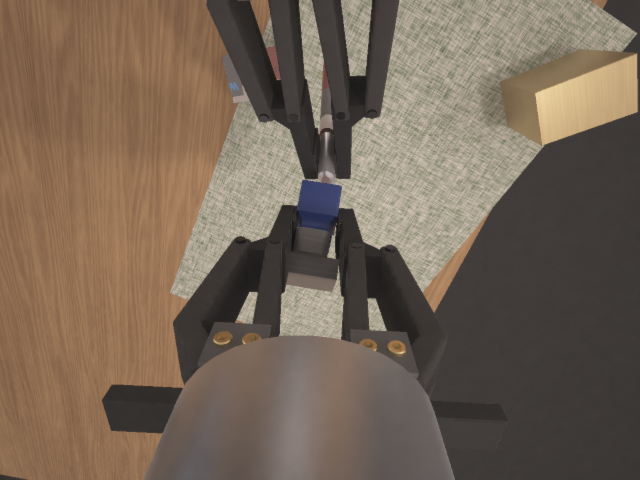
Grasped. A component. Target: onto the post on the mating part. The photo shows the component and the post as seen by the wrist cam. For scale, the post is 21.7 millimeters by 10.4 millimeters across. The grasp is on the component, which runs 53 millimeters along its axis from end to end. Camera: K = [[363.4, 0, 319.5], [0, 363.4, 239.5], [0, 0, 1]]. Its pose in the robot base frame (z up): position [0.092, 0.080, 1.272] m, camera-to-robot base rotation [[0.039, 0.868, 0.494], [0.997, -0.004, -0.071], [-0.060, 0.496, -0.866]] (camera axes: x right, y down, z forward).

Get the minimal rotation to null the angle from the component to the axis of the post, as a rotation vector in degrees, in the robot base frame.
[-5, 0, 4]
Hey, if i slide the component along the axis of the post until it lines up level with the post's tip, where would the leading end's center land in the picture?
(322, 180)
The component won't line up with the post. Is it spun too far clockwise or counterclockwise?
It's spun 9° too far clockwise.
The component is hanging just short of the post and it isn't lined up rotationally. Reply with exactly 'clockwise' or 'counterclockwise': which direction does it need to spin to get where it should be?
counterclockwise
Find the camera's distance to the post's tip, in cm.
22.2 cm
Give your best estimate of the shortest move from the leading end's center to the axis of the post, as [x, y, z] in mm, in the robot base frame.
[2.4, 2.6, -2.1]
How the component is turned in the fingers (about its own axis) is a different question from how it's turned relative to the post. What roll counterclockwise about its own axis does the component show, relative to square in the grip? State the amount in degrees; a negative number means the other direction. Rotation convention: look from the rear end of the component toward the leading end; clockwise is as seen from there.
0
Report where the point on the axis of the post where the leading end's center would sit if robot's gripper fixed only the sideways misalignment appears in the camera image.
(325, 197)
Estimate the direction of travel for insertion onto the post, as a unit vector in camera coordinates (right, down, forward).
[0.05, -0.95, 0.30]
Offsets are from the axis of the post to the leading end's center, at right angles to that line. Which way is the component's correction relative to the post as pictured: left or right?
Right
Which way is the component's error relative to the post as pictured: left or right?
Left
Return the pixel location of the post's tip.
(326, 182)
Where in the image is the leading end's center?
(321, 194)
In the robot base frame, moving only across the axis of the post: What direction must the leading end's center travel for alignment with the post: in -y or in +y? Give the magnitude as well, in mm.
+y, 2.6 mm
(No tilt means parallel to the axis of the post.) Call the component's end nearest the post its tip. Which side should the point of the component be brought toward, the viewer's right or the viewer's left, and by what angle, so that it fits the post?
The viewer's left, 6°
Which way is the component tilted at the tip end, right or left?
Right
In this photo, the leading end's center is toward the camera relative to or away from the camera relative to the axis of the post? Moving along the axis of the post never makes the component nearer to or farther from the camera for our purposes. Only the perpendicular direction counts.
Toward
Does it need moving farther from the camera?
Yes.
